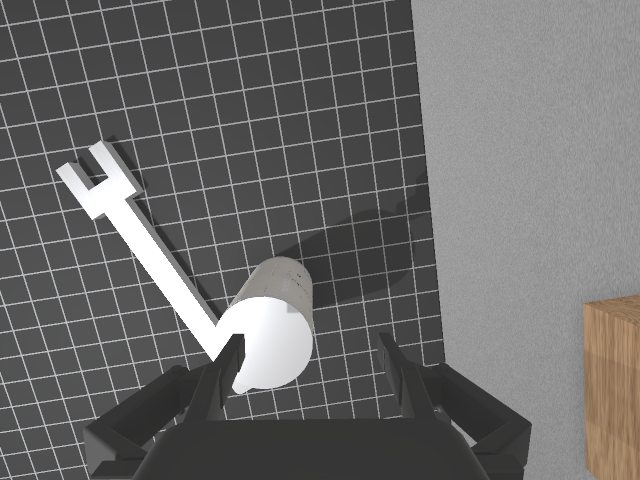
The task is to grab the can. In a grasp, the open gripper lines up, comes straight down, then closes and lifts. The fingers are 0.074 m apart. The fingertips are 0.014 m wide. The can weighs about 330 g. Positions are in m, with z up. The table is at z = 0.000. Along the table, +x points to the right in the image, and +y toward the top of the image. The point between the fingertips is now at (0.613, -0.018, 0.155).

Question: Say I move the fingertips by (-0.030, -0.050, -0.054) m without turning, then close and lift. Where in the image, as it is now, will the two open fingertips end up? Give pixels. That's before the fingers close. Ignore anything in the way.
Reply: (222, 372) and (321, 371)

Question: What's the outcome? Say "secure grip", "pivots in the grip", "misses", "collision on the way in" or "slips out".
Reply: slips out

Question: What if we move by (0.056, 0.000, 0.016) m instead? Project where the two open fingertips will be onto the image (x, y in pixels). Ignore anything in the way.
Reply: (348, 359) and (491, 358)

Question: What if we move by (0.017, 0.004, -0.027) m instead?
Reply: (279, 318) and (394, 317)
